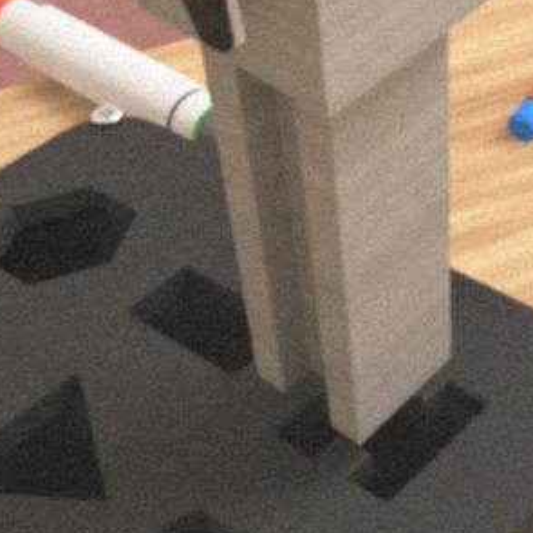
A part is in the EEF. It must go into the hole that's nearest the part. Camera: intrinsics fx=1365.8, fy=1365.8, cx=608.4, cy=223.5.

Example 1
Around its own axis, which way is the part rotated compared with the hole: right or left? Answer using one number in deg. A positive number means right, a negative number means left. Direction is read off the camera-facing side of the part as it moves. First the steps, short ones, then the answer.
Across its leading end, its midline runs from (307, 408) to (400, 325)
Matched to the hole, that would run from (307, 408) to (400, 325)
So it's rolled about 0°
Answer: 0

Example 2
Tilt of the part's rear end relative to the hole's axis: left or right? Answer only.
right

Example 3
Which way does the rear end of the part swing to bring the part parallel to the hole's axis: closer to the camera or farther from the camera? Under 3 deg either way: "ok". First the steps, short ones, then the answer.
Leading end at (355, 365)
50 mm back along its center line: (337, 160)
If it were straight, that would be at (308, 134)
The difference has a component of 26.8 px closer to the camera
At about 3.95 px/mm, that's 26.8 / 3.95 = 6.8 mm
Its rear end leans asin(6.8 / 50) = 8° that way, so its leading end points farther from the camera
Answer: farther

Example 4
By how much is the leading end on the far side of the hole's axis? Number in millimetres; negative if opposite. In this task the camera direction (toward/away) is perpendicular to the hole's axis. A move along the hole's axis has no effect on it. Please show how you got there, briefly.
Leading end at (355, 365), hole at (382, 417)
Gap along the axis ≈ 9.9 mm
Pushed straight in, it lands at (363, 404)
Its miss has a component of 17.3 px farther from the camera
Scale that way ≈ 4.13 px/mm
Offset = 17.3 / 4.13 = 4.2 mm
Answer: 4.2

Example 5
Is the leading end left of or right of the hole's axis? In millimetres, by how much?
left, 2.8 mm

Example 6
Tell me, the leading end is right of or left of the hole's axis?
left
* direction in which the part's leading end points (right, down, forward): [-0.08, 0.68, 0.73]
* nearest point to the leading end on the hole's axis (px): (374, 379)
